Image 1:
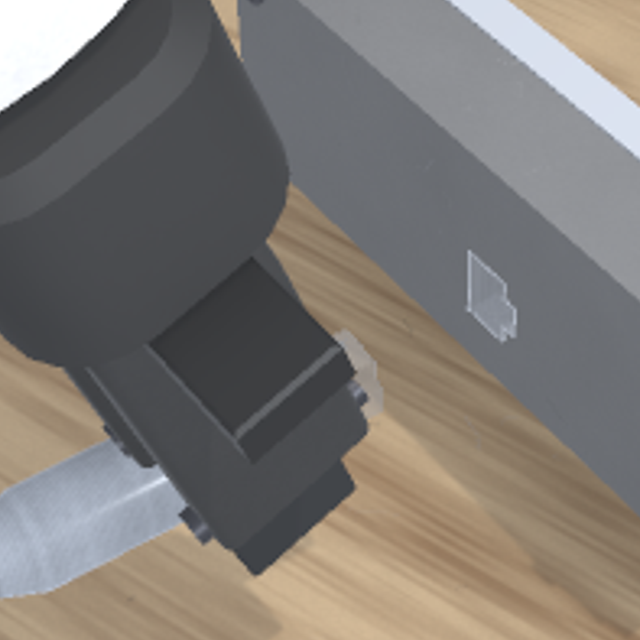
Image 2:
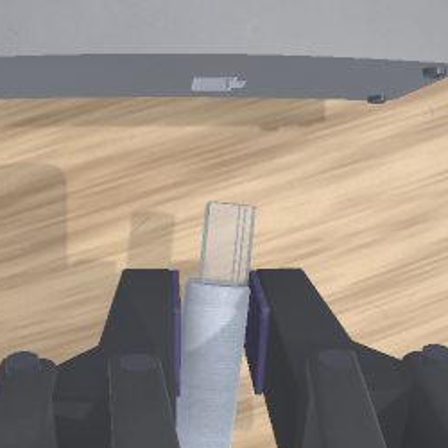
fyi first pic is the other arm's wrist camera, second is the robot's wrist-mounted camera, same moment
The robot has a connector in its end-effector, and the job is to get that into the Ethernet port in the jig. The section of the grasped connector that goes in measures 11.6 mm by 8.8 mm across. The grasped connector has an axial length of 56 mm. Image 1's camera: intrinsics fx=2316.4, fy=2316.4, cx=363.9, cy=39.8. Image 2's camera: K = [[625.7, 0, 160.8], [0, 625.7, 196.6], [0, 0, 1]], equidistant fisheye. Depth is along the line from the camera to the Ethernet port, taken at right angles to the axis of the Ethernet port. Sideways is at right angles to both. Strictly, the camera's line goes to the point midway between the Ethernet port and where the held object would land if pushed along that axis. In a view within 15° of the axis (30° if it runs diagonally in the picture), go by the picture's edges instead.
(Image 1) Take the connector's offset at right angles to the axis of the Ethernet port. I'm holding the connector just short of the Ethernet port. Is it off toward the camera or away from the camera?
It's off toward the camera.

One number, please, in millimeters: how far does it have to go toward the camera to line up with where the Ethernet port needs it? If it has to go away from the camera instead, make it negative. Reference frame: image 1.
-4.6 mm

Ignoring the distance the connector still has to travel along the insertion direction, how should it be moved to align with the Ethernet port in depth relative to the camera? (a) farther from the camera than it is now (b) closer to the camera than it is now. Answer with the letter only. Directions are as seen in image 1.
a

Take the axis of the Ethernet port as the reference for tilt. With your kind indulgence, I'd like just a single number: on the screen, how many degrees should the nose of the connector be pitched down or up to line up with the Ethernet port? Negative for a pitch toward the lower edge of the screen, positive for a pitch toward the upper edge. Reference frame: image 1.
+5°

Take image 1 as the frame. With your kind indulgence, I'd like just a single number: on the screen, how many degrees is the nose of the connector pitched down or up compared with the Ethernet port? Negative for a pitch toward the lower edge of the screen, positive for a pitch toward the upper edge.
-5°

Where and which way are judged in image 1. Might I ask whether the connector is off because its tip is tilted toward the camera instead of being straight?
Yes

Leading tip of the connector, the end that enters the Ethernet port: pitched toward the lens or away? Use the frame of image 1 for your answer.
Toward the lens
